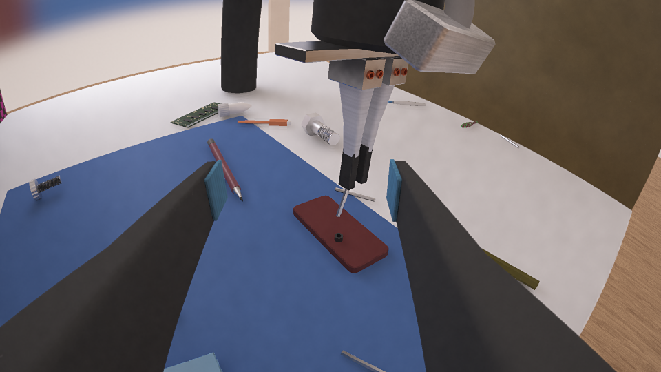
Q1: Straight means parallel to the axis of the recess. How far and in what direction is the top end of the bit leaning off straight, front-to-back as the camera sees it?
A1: 18° away from the camera
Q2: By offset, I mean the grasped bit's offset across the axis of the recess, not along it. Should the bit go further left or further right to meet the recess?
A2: right
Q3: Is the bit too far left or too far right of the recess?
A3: left
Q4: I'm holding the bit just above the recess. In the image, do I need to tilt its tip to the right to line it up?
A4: Yes
